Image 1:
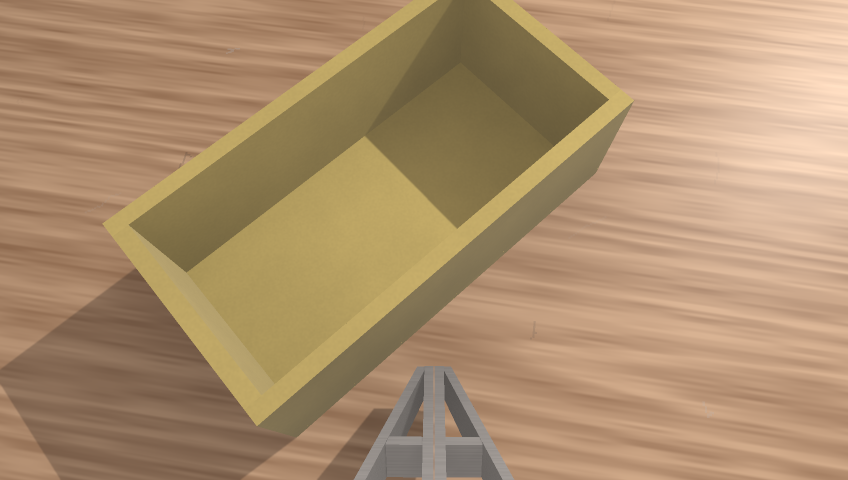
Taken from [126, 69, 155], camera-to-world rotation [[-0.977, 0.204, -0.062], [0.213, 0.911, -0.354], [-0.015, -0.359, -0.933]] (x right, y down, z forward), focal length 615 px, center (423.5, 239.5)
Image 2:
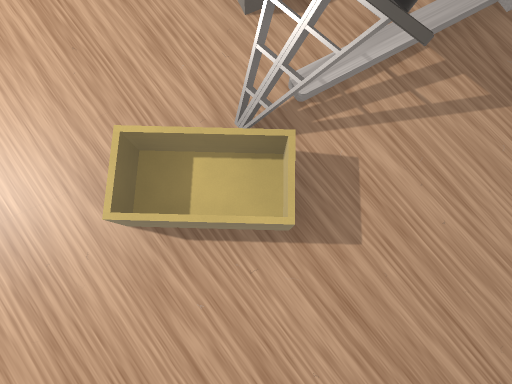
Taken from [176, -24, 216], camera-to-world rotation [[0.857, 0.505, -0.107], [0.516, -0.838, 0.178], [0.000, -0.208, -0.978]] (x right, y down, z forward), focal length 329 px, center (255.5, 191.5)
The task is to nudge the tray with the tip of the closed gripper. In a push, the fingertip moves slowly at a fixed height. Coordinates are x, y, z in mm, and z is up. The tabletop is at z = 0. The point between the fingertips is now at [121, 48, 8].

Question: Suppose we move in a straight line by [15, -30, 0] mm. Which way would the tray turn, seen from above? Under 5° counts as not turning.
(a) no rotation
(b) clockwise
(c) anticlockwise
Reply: b
